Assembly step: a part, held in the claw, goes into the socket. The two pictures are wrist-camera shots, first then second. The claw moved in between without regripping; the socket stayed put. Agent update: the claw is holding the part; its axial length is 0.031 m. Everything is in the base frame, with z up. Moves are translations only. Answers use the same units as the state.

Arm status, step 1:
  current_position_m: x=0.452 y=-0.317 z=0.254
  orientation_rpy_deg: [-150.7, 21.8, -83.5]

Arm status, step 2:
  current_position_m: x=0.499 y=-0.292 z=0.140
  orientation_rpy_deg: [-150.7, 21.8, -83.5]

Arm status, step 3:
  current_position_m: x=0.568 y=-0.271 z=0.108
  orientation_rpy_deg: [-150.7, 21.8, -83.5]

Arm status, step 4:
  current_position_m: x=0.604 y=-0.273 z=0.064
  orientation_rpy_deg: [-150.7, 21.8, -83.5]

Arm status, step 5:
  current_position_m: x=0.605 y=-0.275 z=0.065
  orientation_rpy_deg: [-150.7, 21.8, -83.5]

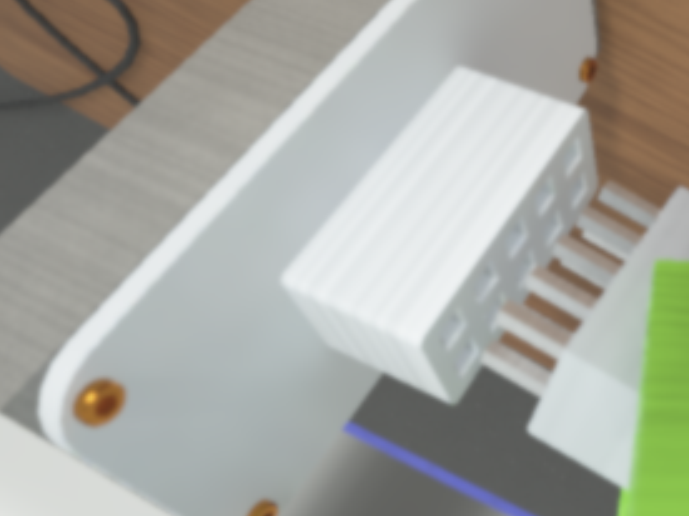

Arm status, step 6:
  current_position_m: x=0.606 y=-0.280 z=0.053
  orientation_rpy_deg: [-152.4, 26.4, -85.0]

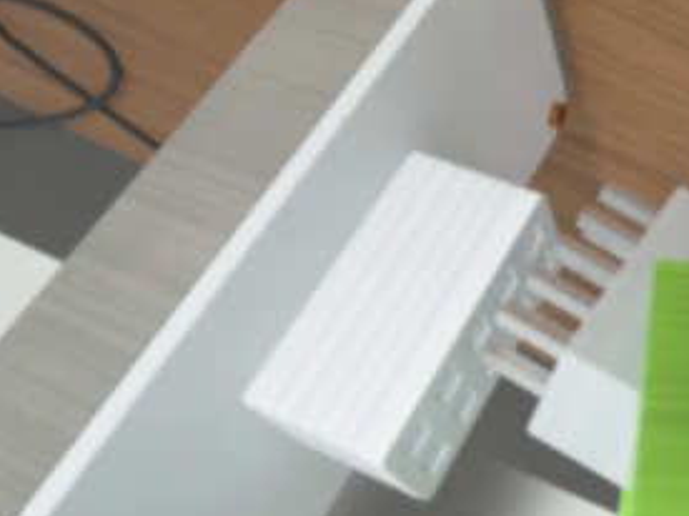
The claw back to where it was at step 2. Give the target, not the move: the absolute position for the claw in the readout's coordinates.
x=0.499 y=-0.292 z=0.140

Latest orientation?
[-152.4, 26.4, -85.0]
